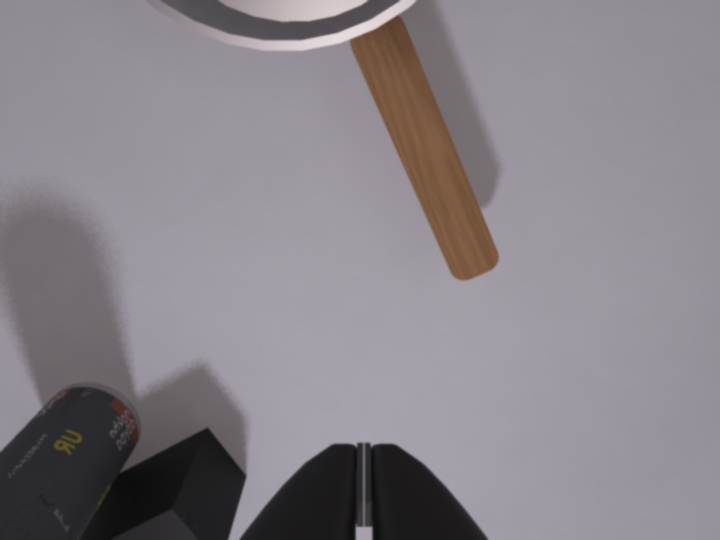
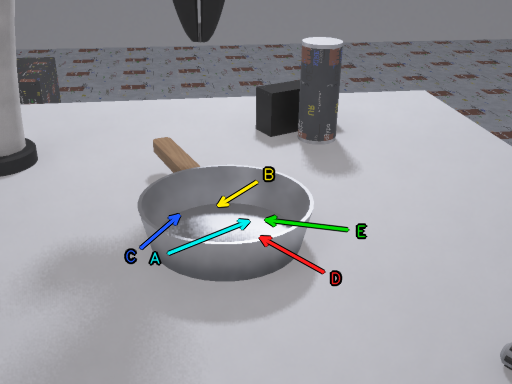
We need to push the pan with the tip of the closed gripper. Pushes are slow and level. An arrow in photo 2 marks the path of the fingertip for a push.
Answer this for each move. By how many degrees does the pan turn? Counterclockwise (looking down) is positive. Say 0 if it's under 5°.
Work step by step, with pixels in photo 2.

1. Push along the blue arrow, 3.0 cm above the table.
Center of mass: (223, 222)
Path: (141, 247) to (178, 215)
Looking along the push, its line passes 3.0 cm left of the center of mass.
Pushing on the left turns it clockwise.
Answer: -10
